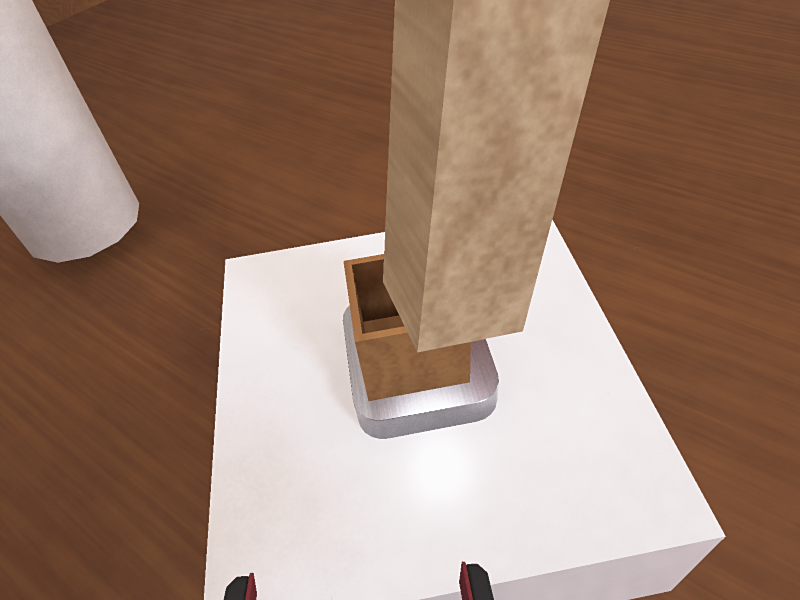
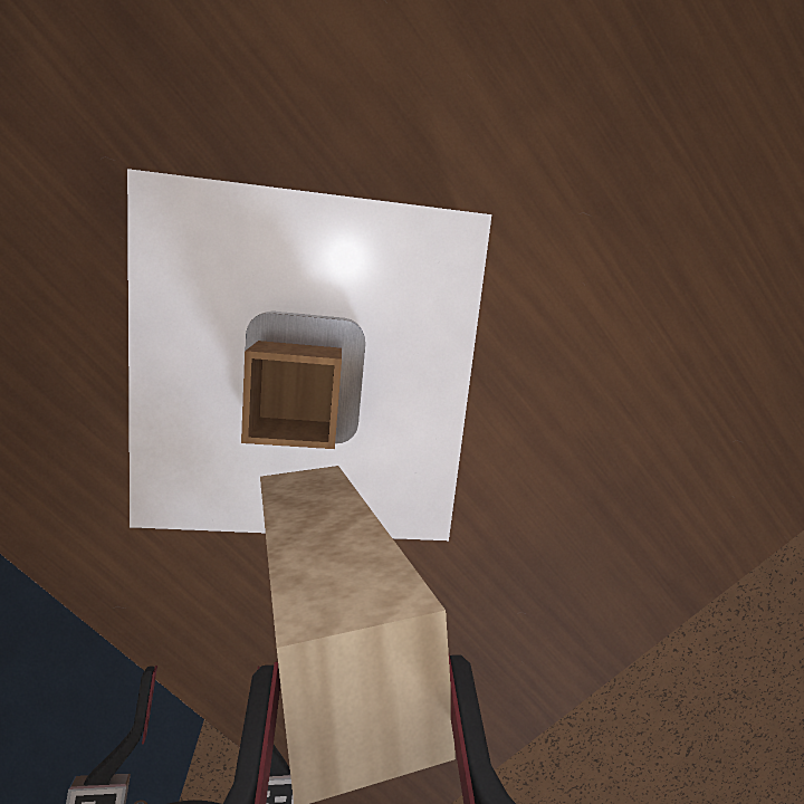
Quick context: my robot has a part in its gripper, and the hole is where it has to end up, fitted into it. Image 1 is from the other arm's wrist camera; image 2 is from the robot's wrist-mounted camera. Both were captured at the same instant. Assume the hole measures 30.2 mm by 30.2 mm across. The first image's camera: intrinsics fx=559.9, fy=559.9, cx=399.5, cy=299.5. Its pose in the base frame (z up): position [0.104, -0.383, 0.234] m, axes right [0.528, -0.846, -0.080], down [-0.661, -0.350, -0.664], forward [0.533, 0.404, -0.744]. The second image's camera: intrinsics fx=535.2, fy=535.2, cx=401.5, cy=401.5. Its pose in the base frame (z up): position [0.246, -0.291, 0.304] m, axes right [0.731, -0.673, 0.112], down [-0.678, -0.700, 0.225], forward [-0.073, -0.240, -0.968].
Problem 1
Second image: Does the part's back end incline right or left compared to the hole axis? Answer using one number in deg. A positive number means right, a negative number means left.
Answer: +8
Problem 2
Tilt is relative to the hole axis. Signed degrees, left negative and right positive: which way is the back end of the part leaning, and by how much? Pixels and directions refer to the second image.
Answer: +8°
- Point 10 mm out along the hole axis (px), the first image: (400, 266)
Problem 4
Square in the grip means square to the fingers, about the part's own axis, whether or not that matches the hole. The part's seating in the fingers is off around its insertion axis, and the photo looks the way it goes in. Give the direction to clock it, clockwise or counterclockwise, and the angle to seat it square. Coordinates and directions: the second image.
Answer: clockwise, 4°
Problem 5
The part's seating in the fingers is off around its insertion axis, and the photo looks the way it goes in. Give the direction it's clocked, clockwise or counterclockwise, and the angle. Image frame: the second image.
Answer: counterclockwise, 4°
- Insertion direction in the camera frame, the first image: [0.08, 0.66, 0.74]
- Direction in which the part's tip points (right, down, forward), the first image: [-0.05, 0.77, 0.64]
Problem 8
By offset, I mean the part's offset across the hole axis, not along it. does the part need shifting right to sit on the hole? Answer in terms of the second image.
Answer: no
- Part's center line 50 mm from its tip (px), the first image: (478, 105)
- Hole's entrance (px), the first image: (403, 289)
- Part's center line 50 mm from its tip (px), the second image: (323, 566)
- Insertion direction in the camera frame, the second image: [-0.11, -0.22, 0.97]
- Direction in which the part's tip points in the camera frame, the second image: [-0.28, -0.11, 0.95]
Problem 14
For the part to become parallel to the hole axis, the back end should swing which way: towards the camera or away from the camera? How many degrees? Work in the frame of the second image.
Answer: Away, 9°
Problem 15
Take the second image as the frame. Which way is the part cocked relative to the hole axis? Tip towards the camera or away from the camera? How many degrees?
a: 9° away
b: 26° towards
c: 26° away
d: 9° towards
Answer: a
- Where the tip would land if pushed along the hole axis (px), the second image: (307, 481)
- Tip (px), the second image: (303, 508)
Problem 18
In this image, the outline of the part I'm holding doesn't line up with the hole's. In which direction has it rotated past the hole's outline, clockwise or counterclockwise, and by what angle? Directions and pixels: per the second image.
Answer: Counterclockwise, 9°.
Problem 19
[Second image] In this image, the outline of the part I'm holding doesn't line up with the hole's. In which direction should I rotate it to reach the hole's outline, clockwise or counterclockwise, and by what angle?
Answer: Clockwise, 9°.
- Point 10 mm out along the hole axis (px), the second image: (288, 407)
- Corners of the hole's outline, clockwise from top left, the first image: (351, 264), (439, 249), (460, 316), (362, 333)
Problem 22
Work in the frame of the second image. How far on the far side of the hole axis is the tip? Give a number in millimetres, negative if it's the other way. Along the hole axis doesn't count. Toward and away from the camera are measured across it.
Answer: +29.8
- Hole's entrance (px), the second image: (291, 401)
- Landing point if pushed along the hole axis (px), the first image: (451, 364)
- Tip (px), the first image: (449, 305)
